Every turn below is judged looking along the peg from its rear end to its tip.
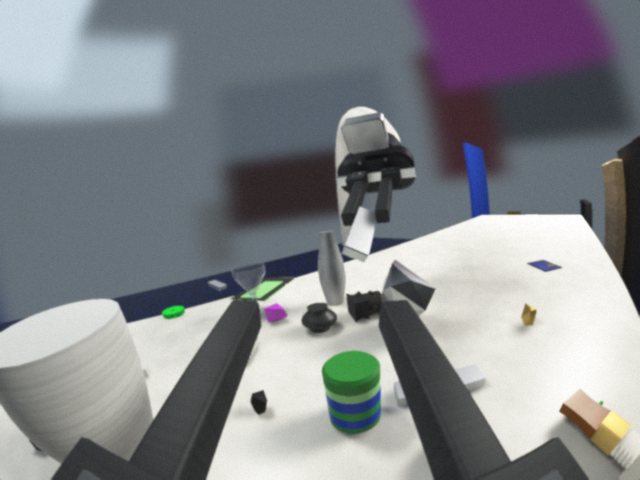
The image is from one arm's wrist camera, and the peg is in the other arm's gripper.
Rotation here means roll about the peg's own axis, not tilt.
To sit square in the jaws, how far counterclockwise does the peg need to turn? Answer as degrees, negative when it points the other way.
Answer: -32
